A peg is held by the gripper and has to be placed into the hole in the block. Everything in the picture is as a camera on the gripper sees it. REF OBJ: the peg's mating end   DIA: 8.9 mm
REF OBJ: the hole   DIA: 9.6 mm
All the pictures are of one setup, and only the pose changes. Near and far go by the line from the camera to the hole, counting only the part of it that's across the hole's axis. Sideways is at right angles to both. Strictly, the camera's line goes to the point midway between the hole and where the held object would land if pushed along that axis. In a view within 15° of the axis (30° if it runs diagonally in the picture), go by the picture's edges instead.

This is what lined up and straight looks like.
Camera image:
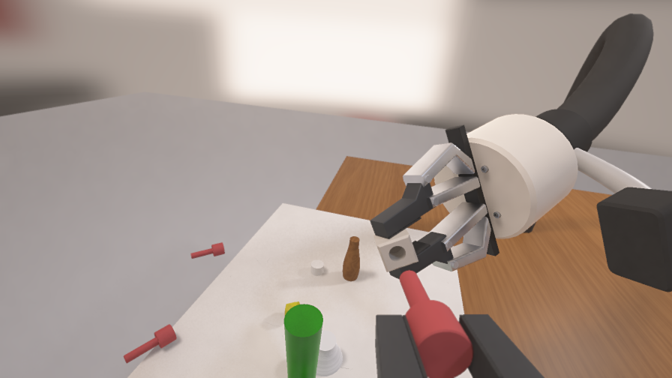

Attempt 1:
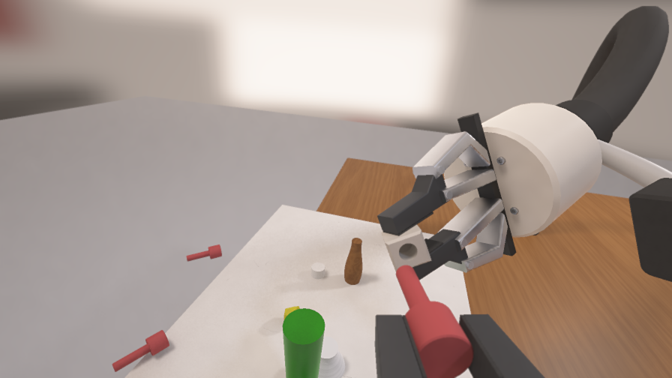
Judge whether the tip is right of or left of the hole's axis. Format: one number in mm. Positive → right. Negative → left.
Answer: -6
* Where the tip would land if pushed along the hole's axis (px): (399, 261)

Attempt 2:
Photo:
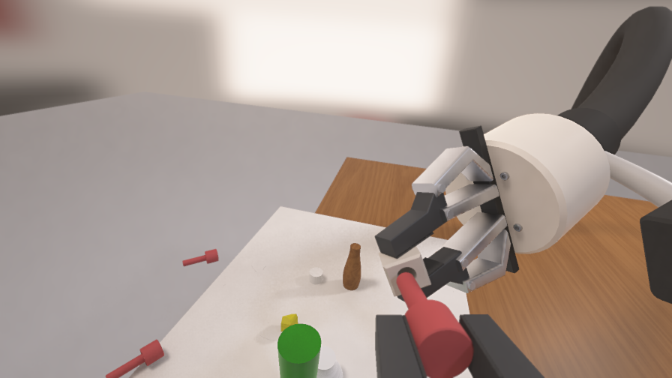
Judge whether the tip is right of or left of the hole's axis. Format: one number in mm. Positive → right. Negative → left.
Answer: -2
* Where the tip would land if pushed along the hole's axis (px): (404, 277)

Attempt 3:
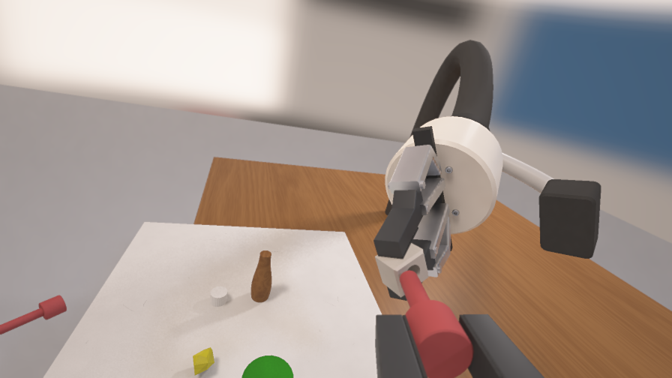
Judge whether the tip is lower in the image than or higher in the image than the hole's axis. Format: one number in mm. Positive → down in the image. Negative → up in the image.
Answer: 3
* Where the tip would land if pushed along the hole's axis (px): (405, 275)

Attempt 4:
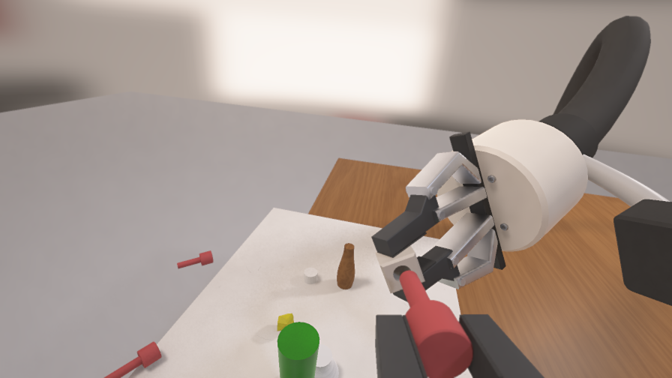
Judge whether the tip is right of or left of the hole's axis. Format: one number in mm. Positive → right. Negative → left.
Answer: 2
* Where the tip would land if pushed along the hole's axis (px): (402, 266)

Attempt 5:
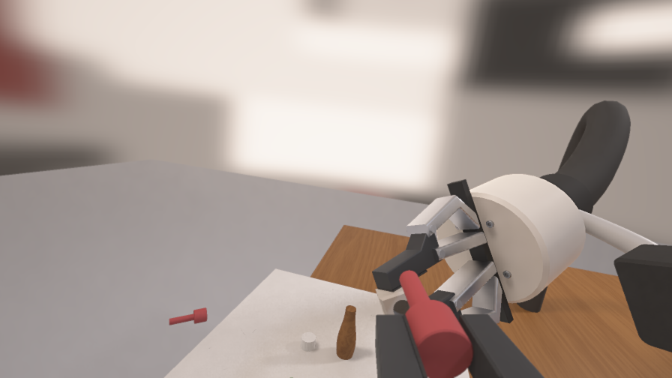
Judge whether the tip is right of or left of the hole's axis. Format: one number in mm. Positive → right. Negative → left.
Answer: 1
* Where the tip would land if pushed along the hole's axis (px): (404, 273)

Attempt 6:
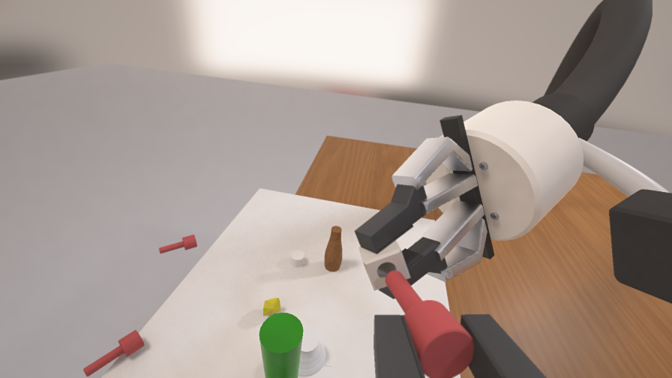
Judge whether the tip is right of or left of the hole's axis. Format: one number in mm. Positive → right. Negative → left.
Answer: 2
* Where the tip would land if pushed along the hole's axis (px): (391, 273)

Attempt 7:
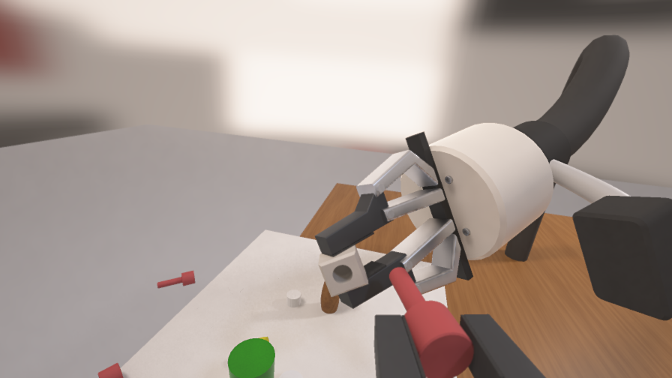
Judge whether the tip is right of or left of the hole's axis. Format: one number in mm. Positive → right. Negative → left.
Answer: 25
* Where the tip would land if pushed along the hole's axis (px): (397, 273)
